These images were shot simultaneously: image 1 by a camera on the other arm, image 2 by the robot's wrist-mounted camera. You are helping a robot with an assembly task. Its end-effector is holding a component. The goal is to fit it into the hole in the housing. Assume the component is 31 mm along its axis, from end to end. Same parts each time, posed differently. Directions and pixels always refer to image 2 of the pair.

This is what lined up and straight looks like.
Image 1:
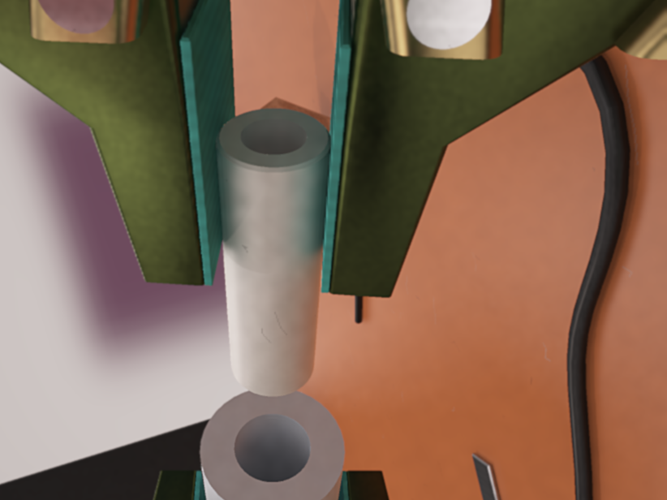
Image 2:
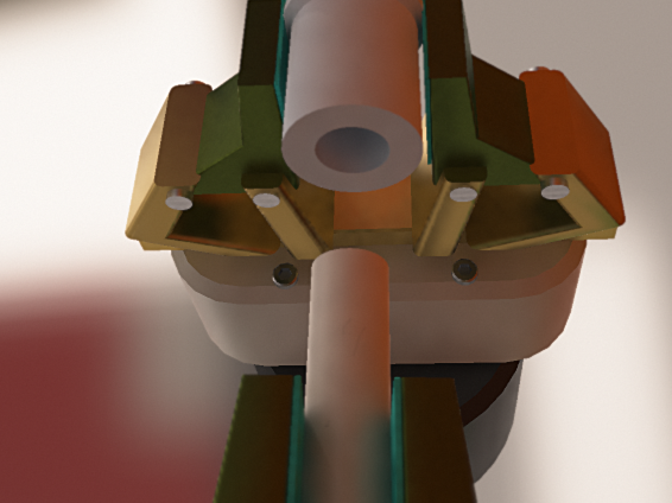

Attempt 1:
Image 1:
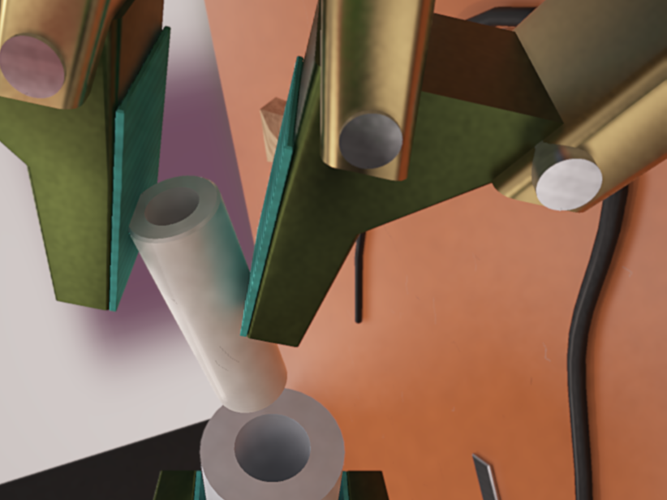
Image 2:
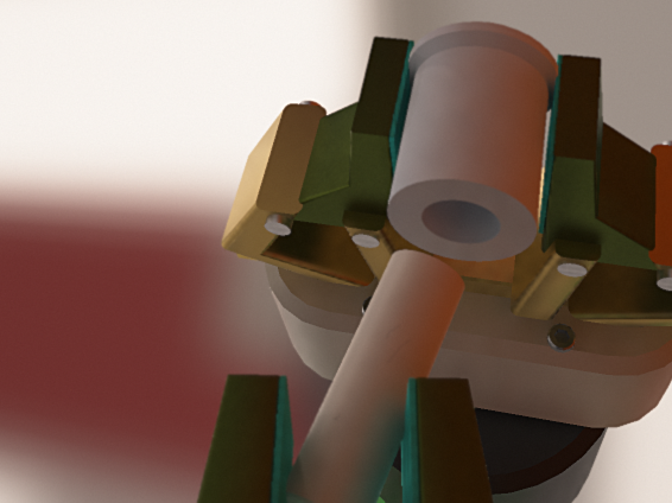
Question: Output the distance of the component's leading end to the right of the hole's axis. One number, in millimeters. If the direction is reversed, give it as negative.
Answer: -3
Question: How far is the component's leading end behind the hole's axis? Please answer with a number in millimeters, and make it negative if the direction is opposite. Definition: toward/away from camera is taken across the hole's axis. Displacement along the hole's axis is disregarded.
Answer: -4
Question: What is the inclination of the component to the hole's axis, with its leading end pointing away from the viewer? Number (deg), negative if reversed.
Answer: -3
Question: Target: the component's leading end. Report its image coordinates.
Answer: (427, 272)
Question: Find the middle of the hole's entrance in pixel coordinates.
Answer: (460, 222)
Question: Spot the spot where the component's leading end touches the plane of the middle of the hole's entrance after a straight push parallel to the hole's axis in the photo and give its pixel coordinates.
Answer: (439, 204)
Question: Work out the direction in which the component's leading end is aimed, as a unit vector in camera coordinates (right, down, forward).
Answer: [0.42, -0.73, 0.54]

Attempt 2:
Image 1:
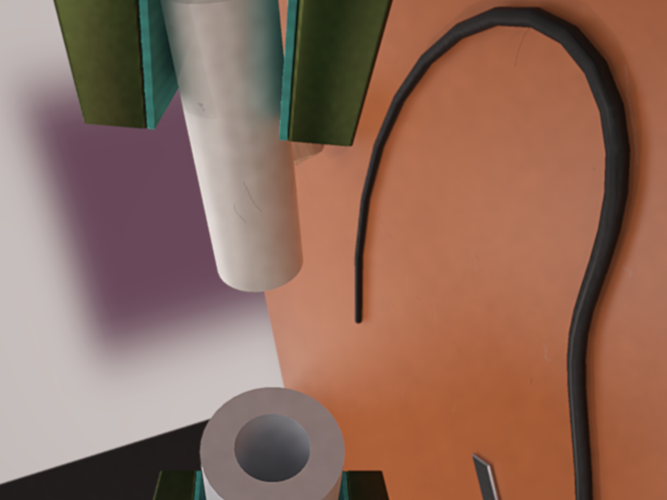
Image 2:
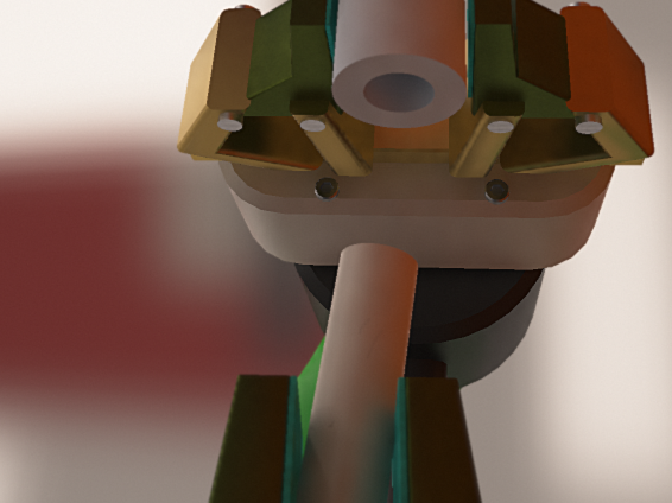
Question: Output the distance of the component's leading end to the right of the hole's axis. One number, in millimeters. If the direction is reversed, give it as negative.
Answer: -2
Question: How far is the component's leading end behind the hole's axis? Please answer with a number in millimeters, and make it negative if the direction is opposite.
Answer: -6
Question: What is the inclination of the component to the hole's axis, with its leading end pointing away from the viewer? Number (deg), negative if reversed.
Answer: 2
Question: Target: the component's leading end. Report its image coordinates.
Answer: (379, 261)
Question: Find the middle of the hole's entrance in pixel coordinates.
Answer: (399, 93)
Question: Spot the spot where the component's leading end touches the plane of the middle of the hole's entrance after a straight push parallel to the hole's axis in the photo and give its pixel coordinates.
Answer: (386, 69)
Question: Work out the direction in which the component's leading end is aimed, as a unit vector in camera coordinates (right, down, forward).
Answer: [0.17, -0.79, 0.59]

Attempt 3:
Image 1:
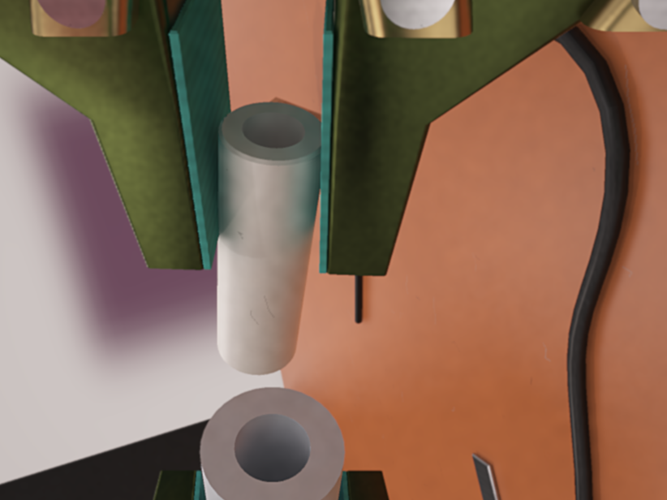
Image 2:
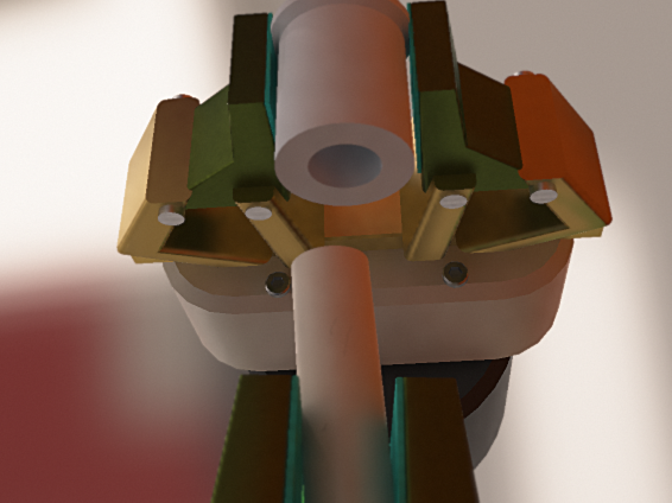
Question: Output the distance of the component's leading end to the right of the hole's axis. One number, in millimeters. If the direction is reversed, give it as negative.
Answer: -2
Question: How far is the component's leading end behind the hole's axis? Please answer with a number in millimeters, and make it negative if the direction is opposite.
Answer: -4
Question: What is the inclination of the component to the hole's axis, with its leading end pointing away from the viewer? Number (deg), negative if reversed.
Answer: -2
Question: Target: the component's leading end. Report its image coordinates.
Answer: (330, 265)
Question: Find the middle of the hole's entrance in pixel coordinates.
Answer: (344, 166)
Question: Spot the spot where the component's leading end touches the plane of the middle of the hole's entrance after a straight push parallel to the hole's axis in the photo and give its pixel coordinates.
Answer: (328, 151)
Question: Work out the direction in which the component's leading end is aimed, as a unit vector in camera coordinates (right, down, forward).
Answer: [-0.09, -0.76, 0.64]

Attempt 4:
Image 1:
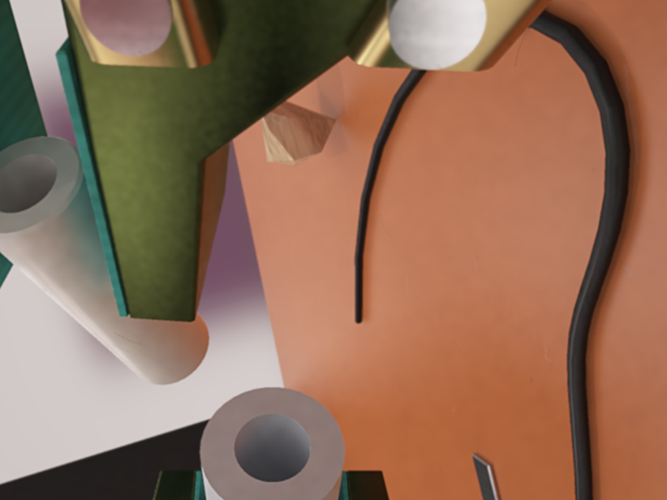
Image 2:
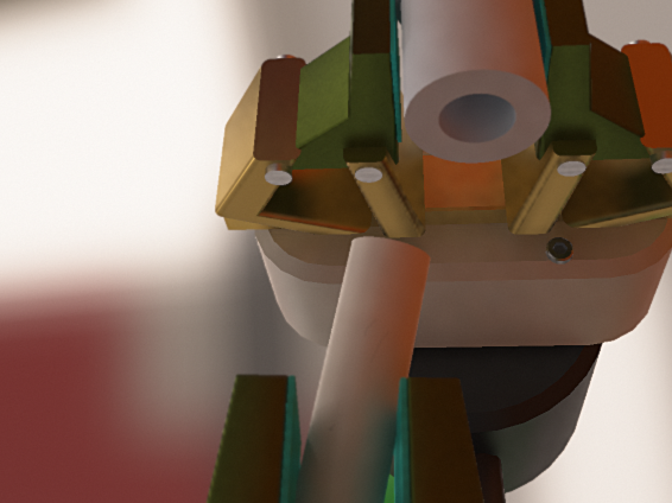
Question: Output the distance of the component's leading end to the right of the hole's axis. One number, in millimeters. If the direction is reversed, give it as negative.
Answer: -12
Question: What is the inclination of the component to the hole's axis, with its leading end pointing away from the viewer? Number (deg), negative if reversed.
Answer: -15
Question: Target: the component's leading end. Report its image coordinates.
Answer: (390, 251)
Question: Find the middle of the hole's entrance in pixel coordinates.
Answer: (477, 118)
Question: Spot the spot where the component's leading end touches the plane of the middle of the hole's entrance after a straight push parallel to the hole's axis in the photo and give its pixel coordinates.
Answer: (388, 118)
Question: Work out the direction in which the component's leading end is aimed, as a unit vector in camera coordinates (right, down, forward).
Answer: [0.22, -0.87, 0.43]

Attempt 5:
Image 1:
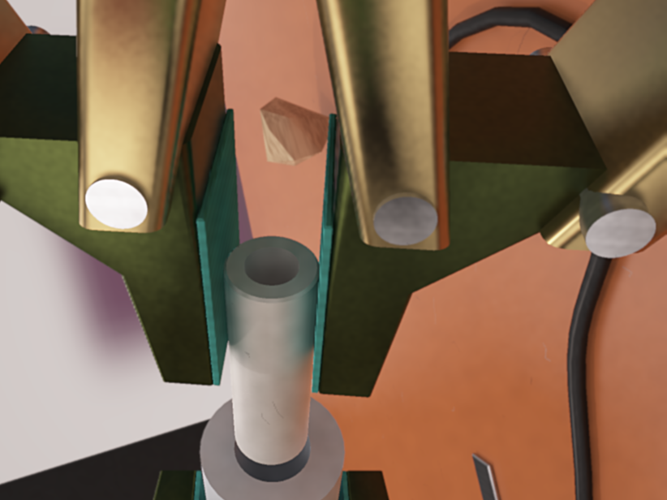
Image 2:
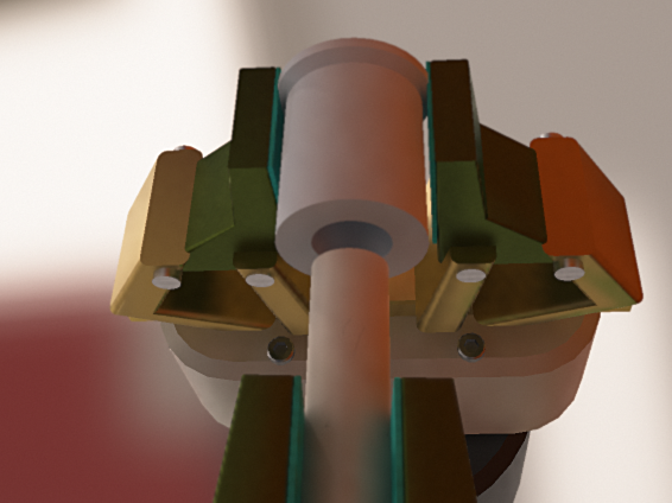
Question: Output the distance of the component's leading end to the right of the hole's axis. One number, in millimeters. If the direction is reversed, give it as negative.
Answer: 0
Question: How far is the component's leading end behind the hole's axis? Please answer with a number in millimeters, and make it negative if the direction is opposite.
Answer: 0
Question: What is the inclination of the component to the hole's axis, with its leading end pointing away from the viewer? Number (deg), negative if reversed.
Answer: 0
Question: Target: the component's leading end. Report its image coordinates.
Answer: (350, 268)
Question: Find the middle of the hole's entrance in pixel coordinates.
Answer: (351, 243)
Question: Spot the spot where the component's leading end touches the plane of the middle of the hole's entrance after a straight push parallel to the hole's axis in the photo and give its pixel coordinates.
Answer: (350, 243)
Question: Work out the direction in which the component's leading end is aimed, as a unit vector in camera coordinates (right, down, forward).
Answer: [0.02, -0.73, 0.68]
